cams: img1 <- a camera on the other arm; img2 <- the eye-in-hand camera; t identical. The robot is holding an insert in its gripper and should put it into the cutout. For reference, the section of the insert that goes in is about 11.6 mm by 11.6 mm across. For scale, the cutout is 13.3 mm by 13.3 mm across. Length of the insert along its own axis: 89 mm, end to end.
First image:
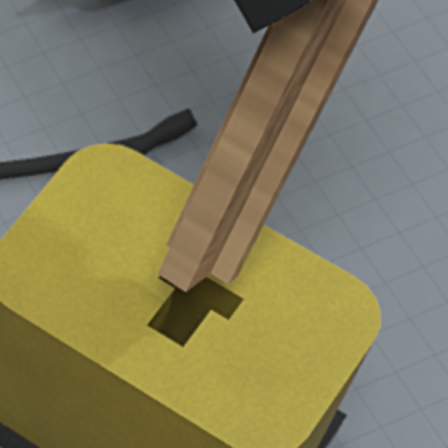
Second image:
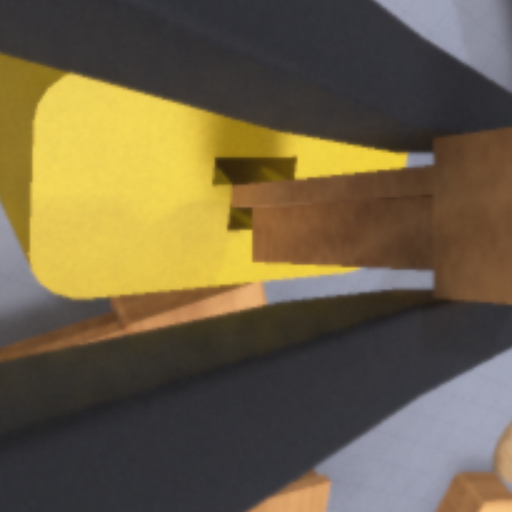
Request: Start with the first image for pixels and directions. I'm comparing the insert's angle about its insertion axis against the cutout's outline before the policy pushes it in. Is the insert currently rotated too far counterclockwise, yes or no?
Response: No.
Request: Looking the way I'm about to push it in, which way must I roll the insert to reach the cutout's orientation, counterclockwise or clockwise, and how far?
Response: Counterclockwise, 4°.
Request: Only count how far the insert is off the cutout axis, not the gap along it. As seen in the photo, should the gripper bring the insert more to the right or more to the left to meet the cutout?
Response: It should bring it more to the right.
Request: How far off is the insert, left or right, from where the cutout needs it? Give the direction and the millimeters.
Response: 1.3 mm left
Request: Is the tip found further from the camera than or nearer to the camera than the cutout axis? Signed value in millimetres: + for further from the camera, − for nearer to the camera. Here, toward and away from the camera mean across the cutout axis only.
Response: +0.2
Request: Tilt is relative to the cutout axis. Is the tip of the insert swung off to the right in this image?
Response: No.
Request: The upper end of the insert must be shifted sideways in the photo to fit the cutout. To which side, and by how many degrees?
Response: Left, 8°
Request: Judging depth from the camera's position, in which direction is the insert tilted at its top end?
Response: Away from the camera's position
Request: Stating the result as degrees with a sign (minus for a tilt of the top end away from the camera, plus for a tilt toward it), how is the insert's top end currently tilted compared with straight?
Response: -27°
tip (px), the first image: [189, 270]
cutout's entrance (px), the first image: [187, 306]
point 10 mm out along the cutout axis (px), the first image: [196, 274]
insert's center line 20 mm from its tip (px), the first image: [241, 161]
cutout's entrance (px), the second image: [252, 194]
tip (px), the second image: [268, 224]
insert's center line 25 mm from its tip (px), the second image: [341, 222]
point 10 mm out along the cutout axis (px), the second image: [276, 222]
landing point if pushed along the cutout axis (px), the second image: [244, 195]
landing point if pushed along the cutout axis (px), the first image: [179, 303]
